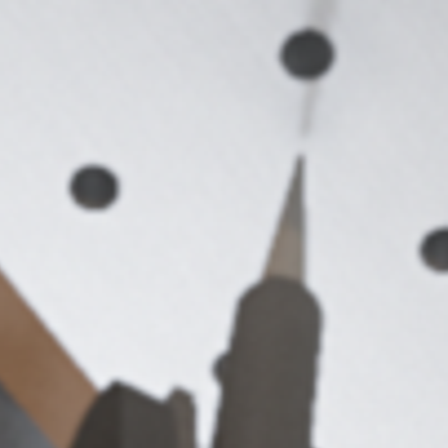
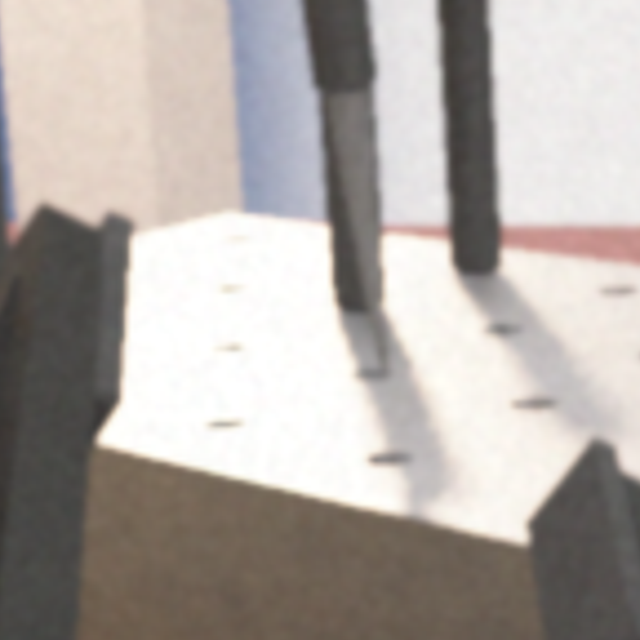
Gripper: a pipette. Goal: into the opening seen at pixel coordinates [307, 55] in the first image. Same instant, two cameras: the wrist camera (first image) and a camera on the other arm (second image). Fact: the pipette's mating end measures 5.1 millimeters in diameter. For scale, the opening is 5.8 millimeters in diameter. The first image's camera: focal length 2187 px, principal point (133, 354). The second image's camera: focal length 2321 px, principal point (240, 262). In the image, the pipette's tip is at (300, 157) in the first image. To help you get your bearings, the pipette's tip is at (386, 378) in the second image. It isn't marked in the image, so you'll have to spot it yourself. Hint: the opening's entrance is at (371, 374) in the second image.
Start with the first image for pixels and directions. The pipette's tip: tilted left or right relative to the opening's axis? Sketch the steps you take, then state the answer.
Tip at (300, 157)
50 mm back along its center line: (268, 393)
If it were straight, that would be at (308, 421)
The difference has a component of 39.8 px left
At about 12.64 px/mm, that's 39.8 / 12.64 = 3.1 mm
Its rear end leans asin(3.1 / 50) = 4° that way, so its tip points right
Answer: Right

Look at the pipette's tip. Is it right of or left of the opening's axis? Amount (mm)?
1.0 mm left

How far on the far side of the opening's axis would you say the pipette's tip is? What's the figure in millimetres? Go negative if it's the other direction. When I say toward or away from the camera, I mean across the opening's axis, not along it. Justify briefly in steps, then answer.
The first image: tip at (300, 157), opening at (307, 55)
The second image: tip at (386, 378), opening at (371, 374)
Let g be the gap along the axis, d the offset away from the first image's camera, and s the offset to the right in the first image
s ≈ -1.0 mm
In the first image it looks 10.0 mm out along the axis: 0.38 g + 0.93 d + 0.01 s = 10.0
In the second image it looks -0.6 mm out along the axis: 0.97 g - 0.25 d + 0.07 s = -0.6
Solving: g = 2.0 mm, d = 9.9 mm
Answer: 9.9

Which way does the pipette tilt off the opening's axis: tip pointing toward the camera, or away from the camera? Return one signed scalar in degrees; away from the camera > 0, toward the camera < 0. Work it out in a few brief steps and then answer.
If it were straight, the pipette would be seen about 25° from end-on
It's seen about 22° from end-on
Its rear end leans 25 - 22 = 3° toward the camera, so its tip points away from the camera
Answer: 3
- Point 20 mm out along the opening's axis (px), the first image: (310, 139)
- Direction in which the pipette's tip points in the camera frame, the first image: [0.12, -0.45, 0.88]
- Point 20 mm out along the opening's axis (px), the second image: (362, 218)
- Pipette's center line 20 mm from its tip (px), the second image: (364, 217)
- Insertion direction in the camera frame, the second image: [0.07, 0.98, 0.21]
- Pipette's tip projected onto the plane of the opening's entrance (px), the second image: (387, 394)
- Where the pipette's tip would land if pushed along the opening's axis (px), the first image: (300, 148)

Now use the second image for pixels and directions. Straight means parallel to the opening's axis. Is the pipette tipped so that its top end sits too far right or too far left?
left

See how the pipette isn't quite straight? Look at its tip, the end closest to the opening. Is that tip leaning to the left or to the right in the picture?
Right

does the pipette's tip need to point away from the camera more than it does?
yes
